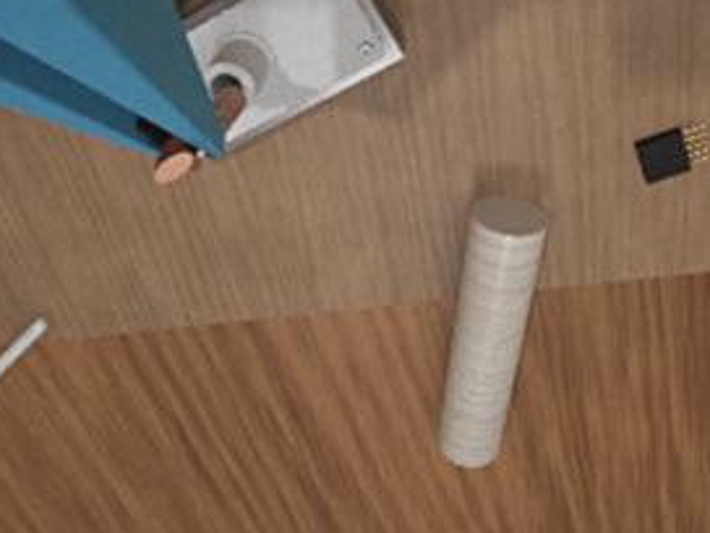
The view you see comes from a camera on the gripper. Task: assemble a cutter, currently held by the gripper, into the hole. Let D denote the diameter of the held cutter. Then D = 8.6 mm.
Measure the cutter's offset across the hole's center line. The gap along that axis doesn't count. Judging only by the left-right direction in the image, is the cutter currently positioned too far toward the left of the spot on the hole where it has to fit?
No
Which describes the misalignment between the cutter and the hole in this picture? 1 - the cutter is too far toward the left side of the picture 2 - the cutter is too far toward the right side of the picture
2
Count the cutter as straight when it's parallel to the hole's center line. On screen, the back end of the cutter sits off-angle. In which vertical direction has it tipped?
Up
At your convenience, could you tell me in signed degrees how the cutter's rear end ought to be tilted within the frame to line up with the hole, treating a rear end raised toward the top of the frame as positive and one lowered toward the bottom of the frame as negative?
-14.1°
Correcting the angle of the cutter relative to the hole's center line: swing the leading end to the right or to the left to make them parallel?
right
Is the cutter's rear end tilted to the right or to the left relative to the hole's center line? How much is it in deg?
7.7° right
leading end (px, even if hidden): [232, 100]
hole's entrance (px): [227, 89]
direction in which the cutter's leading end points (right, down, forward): [-0.13, -0.29, 0.95]
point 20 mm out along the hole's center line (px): [210, 116]
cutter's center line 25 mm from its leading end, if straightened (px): [210, 136]
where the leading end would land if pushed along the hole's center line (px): [239, 88]
